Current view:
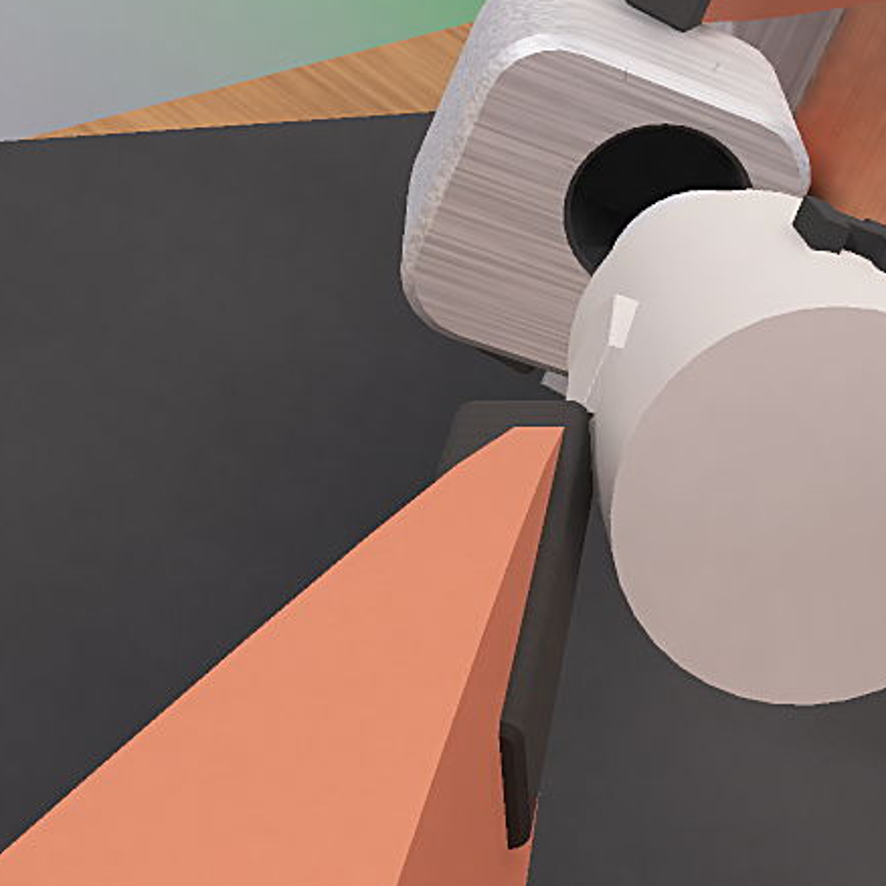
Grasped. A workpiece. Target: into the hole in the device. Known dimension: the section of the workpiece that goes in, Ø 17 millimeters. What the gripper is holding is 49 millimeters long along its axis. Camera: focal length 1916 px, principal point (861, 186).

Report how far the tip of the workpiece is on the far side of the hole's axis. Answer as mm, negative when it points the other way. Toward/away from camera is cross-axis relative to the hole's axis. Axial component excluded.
-4.0
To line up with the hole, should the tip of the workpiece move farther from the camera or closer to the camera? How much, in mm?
farther, 4.0 mm
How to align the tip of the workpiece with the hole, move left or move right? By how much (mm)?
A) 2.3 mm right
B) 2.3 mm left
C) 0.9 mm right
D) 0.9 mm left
B
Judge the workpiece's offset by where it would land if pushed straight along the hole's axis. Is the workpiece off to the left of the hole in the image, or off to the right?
It's off to the right.
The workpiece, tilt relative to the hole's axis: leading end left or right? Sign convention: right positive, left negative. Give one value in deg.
-4.8
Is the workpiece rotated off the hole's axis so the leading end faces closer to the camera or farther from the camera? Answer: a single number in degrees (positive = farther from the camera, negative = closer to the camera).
8.7
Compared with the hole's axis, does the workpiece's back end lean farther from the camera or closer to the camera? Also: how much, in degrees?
closer, 8.7 degrees
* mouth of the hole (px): (660, 213)
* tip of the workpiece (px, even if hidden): (701, 284)
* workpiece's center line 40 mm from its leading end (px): (794, 455)
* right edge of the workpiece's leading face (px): (792, 263)
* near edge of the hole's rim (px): (643, 132)
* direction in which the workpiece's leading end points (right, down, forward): [-0.23, -0.23, 0.95]
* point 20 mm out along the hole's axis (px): (678, 304)
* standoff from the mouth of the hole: 25.2 mm
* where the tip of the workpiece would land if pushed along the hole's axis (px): (676, 171)
